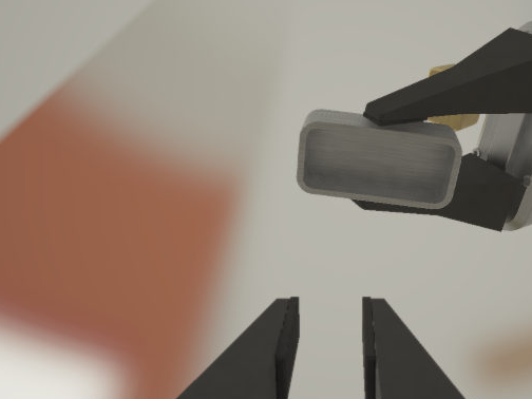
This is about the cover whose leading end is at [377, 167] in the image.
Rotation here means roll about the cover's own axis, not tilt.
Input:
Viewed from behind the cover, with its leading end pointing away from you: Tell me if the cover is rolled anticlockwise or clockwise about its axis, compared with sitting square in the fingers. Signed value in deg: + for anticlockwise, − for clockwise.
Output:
-3
